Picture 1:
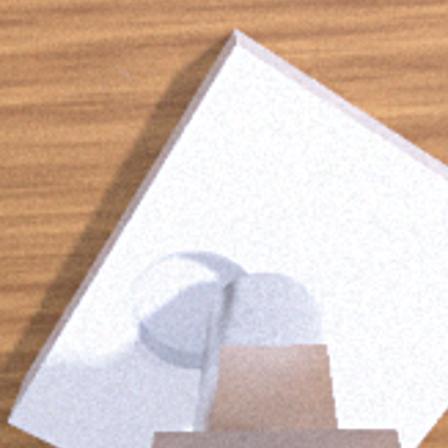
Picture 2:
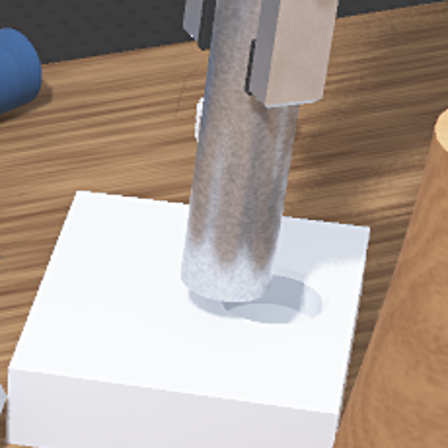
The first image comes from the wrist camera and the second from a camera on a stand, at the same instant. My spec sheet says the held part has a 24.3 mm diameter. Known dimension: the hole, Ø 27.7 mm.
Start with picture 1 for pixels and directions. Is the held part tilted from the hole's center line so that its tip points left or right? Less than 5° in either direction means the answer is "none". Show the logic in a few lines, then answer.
Tip at (265, 325)
10 mm back along its center line: (265, 344)
If it were straight, that would be at (266, 344)
The difference has a component of 1.8 px left
At about 4.92 px/mm, that's 1.8 / 4.92 = 0.4 mm
Its back end leans asin(0.4 / 10) = 2° that way, so its tip points right
Answer: none
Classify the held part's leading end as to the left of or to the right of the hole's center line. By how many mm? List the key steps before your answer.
Tip at (265, 325), hole at (194, 316)
Gap along the axis ≈ 8.3 mm
Pushed straight in, it lands at (263, 310)
Its miss has a component of 69.1 px right
Scale that way ≈ 4.57 px/mm
Offset = 69.1 / 4.57 = 15.1 mm
Answer: 15.1 mm right
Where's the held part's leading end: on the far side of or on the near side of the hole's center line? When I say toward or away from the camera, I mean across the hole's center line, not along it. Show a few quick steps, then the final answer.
Picture 1: tip at (265, 325), hole at (194, 316)
Picture 2: tip at (225, 278), hole at (271, 294)
Let g be the gap along the axis, d the offset away from picture 1's camera, and s the offset to the right in picture 1
s ≈ 15.1 mm
In picture 1 it looks 0.9 mm out along the axis: 0.39 g + 0.92 d - 0.08 s = 0.9
In picture 2 it looks 3.0 mm out along the axis: 0.87 g + 0.44 d - 0.24 s = 3.0
Solving: g = 8.2 mm, d = -1.2 mm
Answer: near side
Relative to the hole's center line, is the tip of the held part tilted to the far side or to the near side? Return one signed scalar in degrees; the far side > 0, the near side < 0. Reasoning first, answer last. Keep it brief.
If it were straight, the held part would be seen about 23° from end-on
It's seen about 23° from end-on
Its back end leans 23 - 23 = 0°
Answer: 0
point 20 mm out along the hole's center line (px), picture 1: (192, 354)
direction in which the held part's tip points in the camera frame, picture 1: [0.00, -0.42, 0.91]
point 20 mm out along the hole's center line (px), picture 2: (279, 229)
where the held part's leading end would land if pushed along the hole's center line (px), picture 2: (222, 305)
